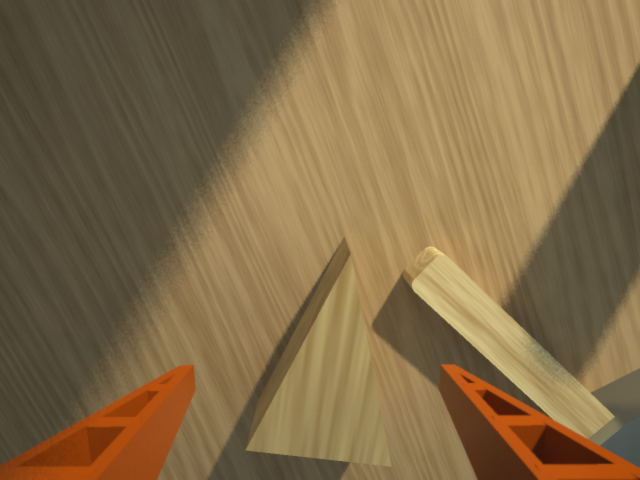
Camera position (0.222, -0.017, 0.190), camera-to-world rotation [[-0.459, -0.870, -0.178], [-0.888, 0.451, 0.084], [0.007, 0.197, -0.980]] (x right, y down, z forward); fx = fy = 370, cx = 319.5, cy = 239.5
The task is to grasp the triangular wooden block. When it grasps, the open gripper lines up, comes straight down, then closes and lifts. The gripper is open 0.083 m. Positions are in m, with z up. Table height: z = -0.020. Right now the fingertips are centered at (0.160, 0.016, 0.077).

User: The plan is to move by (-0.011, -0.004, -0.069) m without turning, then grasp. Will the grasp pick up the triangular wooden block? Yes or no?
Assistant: Yes

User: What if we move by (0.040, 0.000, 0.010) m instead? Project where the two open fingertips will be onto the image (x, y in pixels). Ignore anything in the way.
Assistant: (113, 287) and (396, 287)

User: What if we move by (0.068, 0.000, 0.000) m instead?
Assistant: (78, 197) and (350, 197)
